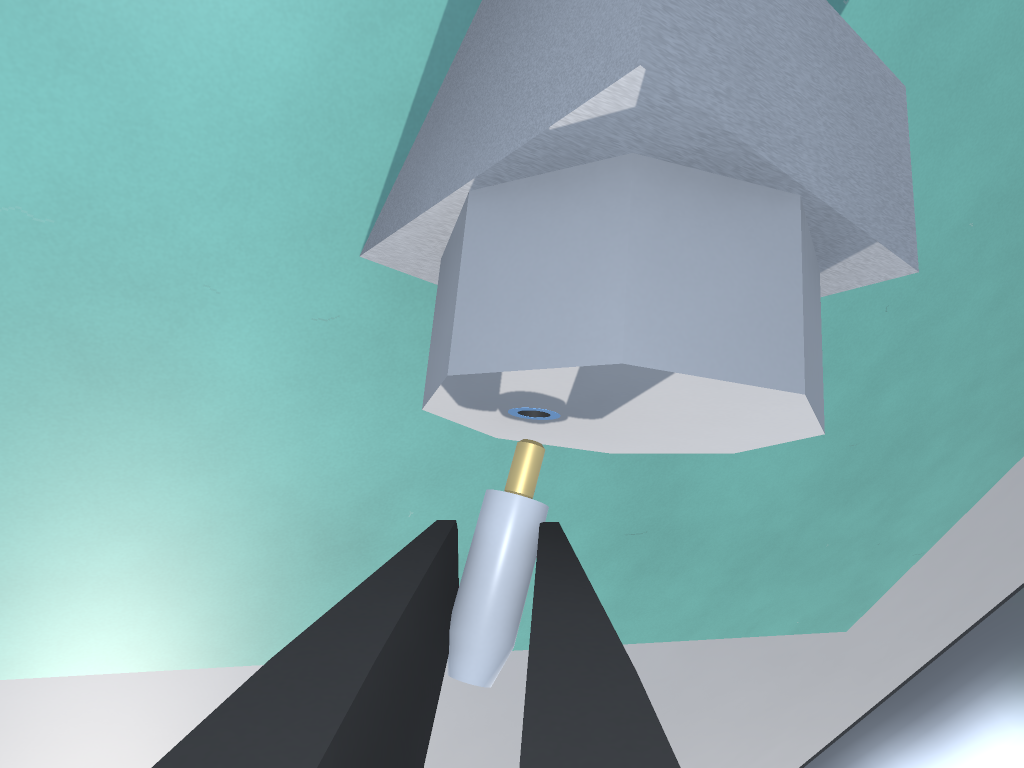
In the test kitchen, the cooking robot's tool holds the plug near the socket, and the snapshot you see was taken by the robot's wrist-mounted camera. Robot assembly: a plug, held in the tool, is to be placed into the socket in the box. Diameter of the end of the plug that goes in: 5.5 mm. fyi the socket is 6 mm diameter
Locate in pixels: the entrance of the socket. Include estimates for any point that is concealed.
(534, 413)
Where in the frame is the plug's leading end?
(532, 442)
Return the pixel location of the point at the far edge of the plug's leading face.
(532, 444)
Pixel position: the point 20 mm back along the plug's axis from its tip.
(504, 547)
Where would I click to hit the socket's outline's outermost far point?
(533, 417)
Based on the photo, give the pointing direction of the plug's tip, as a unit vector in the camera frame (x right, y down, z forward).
[0.26, -0.92, 0.28]
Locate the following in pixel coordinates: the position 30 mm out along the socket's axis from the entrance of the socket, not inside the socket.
(519, 588)
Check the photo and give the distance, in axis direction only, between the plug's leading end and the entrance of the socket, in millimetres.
3.8
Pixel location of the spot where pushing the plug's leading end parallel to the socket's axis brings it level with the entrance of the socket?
(533, 422)
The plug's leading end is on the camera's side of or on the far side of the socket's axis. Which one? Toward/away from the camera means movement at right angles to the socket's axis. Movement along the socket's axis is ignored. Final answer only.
far side
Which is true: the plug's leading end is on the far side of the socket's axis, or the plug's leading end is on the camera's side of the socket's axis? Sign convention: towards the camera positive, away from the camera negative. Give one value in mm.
-7.9
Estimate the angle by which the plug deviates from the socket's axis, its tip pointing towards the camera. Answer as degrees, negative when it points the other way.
-2.3
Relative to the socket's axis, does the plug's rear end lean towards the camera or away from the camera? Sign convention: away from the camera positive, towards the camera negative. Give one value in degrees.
-2.3
